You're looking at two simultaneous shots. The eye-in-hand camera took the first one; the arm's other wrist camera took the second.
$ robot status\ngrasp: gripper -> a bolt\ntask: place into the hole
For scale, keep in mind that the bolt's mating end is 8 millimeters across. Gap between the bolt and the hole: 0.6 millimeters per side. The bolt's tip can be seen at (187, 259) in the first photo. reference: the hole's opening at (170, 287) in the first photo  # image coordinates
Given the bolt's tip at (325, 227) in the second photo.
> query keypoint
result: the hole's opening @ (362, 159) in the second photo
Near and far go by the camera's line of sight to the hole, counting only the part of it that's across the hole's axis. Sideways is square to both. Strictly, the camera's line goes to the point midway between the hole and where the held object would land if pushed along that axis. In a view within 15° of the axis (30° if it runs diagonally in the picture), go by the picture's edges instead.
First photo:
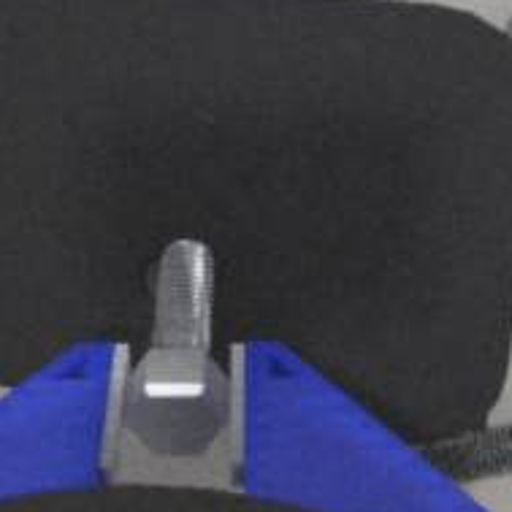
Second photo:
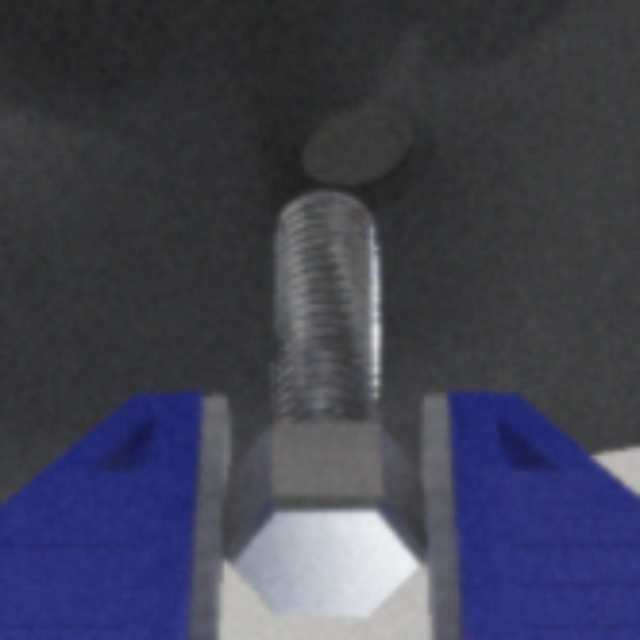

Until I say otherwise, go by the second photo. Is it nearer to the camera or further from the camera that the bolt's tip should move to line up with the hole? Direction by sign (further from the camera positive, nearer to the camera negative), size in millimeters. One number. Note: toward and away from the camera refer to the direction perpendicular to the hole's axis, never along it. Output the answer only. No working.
-5.0
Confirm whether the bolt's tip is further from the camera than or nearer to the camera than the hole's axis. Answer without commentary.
further
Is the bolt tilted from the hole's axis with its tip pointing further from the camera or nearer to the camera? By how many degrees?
12° further
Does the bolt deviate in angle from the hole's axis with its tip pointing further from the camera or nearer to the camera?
further
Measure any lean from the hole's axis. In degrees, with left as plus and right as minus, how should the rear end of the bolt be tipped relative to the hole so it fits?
-10°
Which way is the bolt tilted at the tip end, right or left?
Right
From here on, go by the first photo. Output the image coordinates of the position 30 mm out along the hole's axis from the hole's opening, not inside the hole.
(108, 394)
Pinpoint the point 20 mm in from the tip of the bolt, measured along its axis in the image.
(181, 345)
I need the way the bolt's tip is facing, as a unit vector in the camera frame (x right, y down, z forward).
[-0.02, -0.55, 0.83]
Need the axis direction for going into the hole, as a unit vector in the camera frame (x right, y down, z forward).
[0.20, -0.41, 0.89]
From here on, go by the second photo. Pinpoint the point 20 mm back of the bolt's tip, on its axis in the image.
(325, 403)
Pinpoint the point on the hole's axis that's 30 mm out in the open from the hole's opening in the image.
(459, 471)
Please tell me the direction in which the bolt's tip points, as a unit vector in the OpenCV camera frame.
[0.02, -0.77, 0.63]
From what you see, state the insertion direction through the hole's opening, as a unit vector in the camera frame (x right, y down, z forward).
[-0.20, -0.84, 0.50]
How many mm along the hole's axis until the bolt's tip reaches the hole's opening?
1.1 mm
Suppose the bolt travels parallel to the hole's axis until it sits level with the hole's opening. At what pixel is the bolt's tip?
(322, 217)
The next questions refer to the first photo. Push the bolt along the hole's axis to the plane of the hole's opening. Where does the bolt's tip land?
(189, 256)
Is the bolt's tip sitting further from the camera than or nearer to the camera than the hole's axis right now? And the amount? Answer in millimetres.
6.6 mm nearer
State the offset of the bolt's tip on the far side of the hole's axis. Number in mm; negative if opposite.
-6.6
